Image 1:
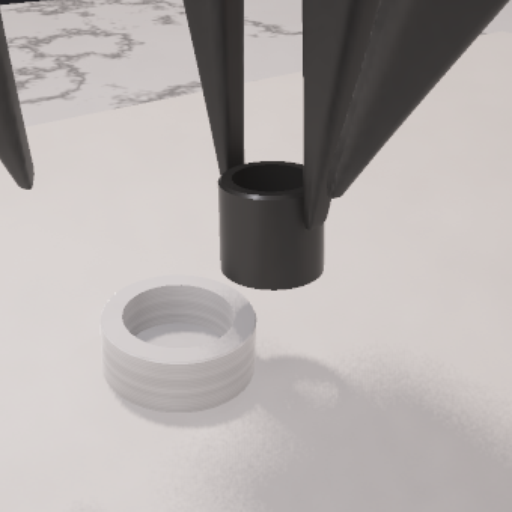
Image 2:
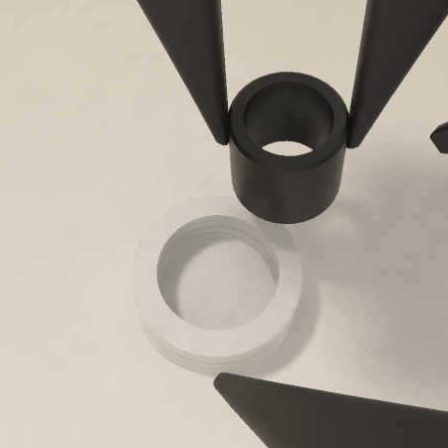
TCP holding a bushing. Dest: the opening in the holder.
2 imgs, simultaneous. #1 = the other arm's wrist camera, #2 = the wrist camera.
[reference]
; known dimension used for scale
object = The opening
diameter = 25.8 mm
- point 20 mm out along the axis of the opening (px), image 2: (222, 228)
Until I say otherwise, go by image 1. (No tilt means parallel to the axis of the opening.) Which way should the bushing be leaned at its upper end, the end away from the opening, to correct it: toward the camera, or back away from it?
Toward the camera
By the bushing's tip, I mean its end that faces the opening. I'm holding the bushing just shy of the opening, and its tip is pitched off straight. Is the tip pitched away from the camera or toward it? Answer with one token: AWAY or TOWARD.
TOWARD
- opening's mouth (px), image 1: (178, 314)
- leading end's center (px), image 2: (286, 175)
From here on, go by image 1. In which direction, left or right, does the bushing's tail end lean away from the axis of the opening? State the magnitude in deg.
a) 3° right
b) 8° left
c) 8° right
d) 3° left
d
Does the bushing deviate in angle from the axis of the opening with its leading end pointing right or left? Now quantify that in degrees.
right, 3°
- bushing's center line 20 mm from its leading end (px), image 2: (288, 120)
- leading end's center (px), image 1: (271, 265)
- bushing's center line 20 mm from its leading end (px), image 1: (271, 182)
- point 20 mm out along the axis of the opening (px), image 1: (178, 237)
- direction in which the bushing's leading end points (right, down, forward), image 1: [0.05, 0.94, 0.33]
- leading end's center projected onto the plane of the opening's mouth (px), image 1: (269, 314)
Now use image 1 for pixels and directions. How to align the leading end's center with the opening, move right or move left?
left
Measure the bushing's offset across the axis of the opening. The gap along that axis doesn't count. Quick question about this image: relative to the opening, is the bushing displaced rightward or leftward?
It's displaced rightward.
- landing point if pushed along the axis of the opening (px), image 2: (280, 203)
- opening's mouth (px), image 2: (218, 270)
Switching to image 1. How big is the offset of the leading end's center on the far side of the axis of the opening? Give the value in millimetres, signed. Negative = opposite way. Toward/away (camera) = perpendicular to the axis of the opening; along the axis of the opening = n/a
2
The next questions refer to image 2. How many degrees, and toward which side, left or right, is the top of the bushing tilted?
5 degrees, left
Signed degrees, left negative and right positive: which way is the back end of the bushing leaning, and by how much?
-5°
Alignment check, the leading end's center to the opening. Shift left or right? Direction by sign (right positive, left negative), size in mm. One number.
-11
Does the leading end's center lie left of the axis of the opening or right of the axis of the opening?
right
